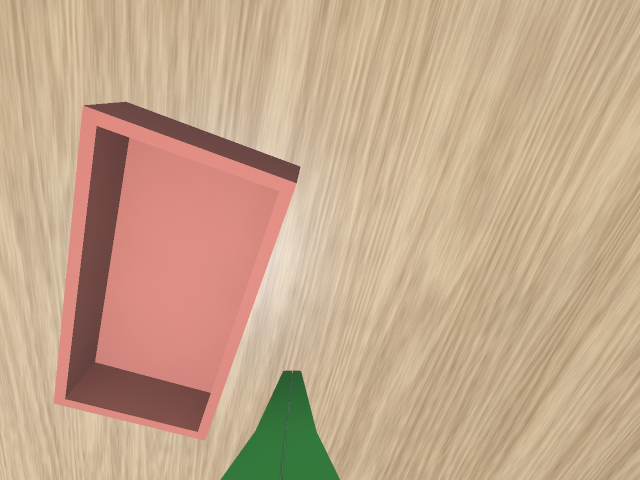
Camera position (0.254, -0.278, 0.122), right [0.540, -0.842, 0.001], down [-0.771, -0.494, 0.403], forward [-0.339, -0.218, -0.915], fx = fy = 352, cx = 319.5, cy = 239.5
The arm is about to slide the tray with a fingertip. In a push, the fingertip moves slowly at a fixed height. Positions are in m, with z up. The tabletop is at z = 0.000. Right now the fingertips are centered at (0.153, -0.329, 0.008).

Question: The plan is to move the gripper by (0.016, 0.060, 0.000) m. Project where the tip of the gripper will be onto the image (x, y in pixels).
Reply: (176, 280)

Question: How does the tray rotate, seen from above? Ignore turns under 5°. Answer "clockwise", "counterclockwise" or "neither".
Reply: neither
